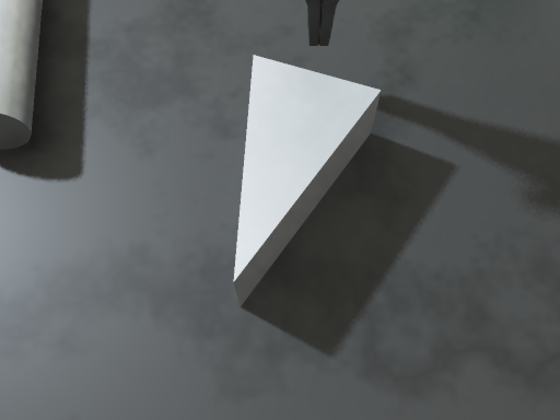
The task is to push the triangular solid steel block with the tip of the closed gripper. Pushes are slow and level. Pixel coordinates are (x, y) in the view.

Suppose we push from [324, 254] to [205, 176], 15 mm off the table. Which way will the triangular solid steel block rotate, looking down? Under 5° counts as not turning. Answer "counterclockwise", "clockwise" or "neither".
clockwise

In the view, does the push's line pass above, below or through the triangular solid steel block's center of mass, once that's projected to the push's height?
Below it

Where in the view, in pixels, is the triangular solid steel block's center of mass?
[291, 155]

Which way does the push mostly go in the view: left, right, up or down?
left
